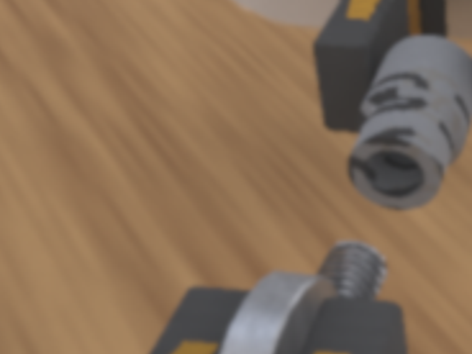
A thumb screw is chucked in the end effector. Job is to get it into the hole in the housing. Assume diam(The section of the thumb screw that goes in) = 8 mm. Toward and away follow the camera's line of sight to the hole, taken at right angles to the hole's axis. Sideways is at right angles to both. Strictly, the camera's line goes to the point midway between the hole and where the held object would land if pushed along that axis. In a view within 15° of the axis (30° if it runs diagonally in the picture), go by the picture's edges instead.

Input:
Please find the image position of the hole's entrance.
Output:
(393, 174)
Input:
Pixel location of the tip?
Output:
(358, 262)
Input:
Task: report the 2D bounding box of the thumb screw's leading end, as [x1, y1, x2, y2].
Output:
[329, 239, 388, 284]
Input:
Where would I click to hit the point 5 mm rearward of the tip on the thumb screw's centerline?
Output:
(343, 291)
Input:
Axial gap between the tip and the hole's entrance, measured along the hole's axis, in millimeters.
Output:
17 mm
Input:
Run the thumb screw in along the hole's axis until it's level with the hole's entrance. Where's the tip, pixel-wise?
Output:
(394, 174)
